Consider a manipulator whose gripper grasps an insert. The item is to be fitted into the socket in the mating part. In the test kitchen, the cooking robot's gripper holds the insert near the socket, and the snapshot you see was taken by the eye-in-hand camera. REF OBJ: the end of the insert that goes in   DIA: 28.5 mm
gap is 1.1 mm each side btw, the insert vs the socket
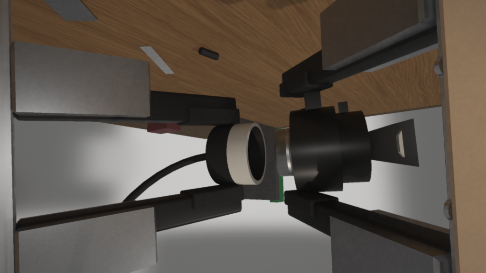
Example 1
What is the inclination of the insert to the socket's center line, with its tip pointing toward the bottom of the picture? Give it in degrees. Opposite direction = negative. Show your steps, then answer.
Tip at (278, 152)
50 mm back along its center line: (368, 145)
If it were straight, that would be at (370, 148)
The difference has a component of 3.4 px toward the top of the picture
At about 1.85 px/mm, that's 3.4 / 1.85 = 1.8 mm
Its back end leans asin(1.8 / 50) = 2° that way, so its tip points toward the bottom of the picture
Answer: 2
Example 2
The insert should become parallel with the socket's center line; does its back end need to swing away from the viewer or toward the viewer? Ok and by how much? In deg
5° toward
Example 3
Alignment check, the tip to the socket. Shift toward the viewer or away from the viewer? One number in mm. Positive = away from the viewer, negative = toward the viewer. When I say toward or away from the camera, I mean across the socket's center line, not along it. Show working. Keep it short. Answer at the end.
Tip at (278, 152), socket at (257, 153)
Gap along the axis ≈ 8.8 mm
Pushed straight in, it lands at (264, 153)
Its miss has a component of 7.0 px away from the viewer
Scale that way ≈ 0.52 px/mm
Offset = 7.0 / 0.52 = 13.5 mm
Answer: -13.5
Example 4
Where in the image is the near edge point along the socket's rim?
(247, 153)
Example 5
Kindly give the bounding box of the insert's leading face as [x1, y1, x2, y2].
[274, 130, 282, 175]
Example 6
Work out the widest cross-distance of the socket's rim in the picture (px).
54
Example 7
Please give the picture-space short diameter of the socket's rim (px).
17
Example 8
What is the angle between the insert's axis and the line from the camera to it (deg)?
81
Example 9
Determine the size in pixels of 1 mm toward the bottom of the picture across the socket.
1.8
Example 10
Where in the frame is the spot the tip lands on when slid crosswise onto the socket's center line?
(272, 152)
